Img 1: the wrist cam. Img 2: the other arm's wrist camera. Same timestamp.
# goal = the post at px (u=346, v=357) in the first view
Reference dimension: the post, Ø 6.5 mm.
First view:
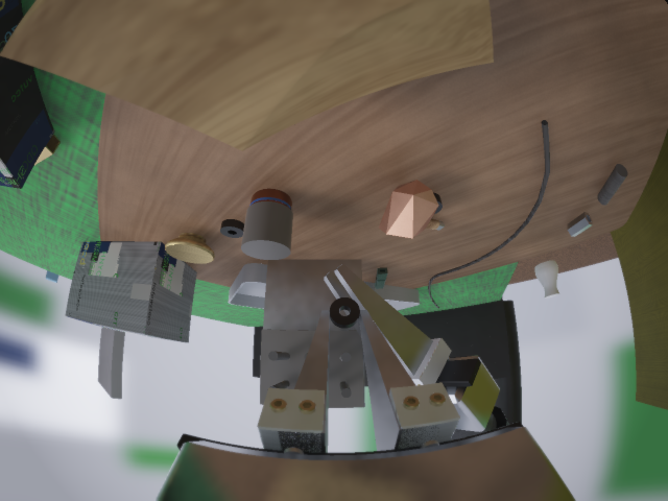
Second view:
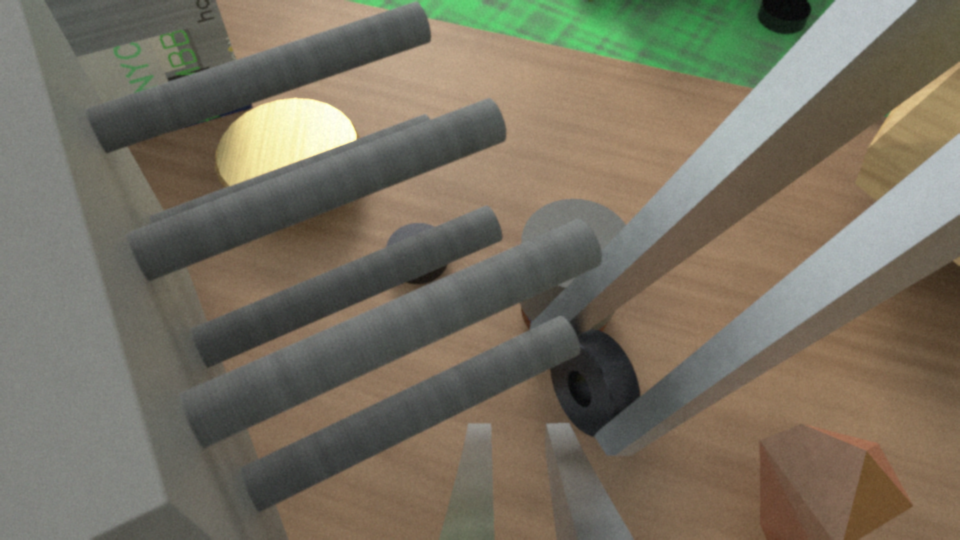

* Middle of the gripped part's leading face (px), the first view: (344, 314)
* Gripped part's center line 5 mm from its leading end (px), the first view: (344, 311)
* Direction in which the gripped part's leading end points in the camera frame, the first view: [0.01, 0.58, 0.82]
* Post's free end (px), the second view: (568, 335)
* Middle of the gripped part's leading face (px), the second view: (579, 388)
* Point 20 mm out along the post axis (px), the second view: (676, 283)
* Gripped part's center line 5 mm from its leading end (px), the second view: (600, 380)
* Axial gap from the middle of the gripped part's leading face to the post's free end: 6.1 mm
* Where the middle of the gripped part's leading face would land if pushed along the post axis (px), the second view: (550, 403)
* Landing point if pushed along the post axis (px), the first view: (344, 316)
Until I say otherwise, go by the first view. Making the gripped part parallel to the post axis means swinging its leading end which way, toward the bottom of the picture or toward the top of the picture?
Up
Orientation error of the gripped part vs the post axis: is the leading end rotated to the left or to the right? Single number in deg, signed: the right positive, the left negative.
0
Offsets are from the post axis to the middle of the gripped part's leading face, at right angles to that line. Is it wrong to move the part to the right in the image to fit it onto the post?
No
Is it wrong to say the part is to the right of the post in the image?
Yes
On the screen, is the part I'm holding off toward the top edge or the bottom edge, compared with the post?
top
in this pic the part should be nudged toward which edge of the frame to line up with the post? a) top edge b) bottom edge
b
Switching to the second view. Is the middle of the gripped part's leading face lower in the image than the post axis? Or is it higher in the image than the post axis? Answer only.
Lower
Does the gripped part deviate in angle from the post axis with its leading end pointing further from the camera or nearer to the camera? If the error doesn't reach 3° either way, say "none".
Nearer
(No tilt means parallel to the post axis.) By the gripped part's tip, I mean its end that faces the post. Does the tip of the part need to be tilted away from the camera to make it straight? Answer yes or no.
yes
